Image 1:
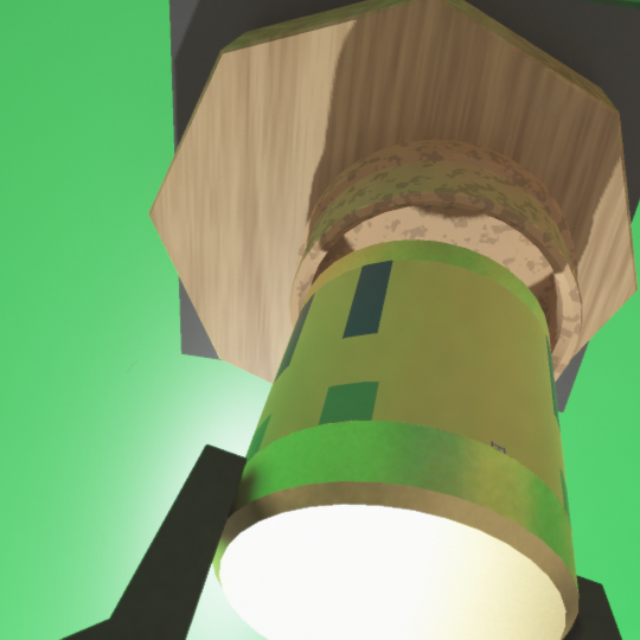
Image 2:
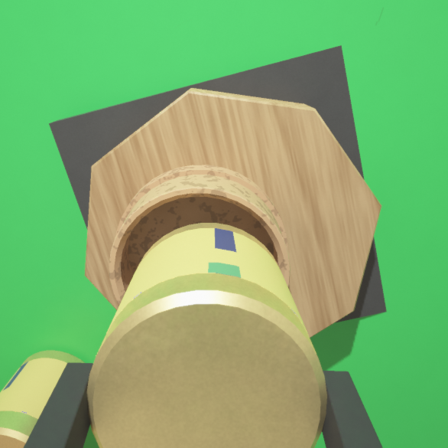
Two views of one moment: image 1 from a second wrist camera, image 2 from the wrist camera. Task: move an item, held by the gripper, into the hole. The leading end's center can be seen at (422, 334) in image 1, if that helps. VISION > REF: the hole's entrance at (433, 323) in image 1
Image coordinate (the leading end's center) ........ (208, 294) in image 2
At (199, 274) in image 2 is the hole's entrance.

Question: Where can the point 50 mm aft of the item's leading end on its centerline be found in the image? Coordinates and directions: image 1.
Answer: (394, 558)

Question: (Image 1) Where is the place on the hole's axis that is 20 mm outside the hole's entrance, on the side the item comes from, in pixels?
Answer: (431, 381)

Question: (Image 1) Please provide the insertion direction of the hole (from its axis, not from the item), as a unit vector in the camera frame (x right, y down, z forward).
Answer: [0.06, -0.46, 0.88]

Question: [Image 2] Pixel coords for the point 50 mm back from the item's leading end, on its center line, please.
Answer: (207, 388)

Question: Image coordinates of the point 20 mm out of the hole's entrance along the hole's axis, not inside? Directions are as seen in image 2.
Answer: (197, 304)

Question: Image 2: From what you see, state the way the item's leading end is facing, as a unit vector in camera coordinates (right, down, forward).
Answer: [0.00, -0.15, 0.99]

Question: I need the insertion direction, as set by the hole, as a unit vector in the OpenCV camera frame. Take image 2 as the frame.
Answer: [0.01, -0.26, 0.97]

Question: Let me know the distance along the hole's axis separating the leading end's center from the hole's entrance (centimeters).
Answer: 0.94 cm

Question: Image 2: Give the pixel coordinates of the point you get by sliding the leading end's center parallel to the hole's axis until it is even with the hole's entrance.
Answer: (208, 280)

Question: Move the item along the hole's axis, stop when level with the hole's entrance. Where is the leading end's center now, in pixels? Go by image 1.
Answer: (424, 309)

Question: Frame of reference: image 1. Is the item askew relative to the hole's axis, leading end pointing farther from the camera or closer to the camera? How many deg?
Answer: closer, 5°

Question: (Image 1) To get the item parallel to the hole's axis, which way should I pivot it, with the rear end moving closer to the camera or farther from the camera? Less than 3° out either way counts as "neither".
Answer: closer

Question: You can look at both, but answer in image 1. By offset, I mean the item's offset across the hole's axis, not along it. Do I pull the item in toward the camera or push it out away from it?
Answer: Push it out away from the camera, 3.9 mm.

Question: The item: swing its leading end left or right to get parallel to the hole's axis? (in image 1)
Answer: left

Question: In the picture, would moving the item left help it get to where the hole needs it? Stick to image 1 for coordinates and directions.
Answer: No

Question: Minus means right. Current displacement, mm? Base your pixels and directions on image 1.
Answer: 2.4 mm
